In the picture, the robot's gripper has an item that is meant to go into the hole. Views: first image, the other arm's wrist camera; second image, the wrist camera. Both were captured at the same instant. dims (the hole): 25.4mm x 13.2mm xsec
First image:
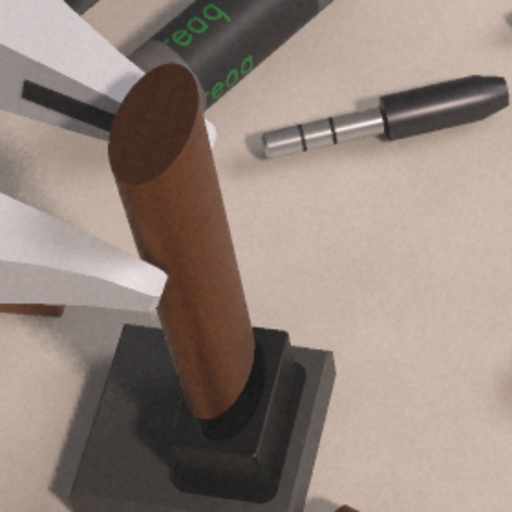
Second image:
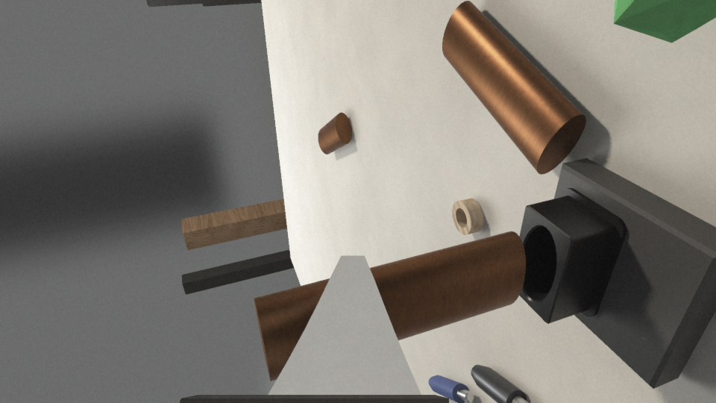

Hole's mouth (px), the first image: (229, 386)
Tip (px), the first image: (219, 365)
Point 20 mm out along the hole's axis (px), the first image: (214, 329)
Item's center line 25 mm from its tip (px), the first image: (198, 288)
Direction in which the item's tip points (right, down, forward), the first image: [0.04, 0.43, 0.90]
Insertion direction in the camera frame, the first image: [0.04, 0.43, 0.90]
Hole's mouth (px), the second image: (536, 265)
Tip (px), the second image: (508, 269)
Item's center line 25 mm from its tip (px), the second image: (427, 293)
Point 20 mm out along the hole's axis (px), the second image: (476, 282)
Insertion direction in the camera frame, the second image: [0.93, -0.20, 0.30]
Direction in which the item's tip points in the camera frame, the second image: [0.93, -0.20, 0.30]
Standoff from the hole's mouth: 10.0 mm
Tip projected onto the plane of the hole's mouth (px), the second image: (538, 260)
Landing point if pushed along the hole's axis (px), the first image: (227, 393)
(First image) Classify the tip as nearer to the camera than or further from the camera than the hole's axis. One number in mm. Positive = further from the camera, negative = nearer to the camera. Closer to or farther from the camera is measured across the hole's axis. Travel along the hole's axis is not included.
-1.5
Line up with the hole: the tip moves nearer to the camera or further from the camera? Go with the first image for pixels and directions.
Further
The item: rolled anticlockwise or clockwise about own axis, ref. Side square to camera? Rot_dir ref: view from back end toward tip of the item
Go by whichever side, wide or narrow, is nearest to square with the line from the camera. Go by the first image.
Clockwise
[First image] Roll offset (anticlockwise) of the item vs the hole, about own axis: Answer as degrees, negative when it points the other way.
-2
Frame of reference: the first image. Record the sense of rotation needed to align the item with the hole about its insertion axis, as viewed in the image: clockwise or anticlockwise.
anticlockwise
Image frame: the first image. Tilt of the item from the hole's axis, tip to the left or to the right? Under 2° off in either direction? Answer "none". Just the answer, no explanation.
none
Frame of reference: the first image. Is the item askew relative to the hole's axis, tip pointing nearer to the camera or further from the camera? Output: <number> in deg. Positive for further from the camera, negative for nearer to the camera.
0
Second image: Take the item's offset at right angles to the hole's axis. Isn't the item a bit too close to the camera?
Yes
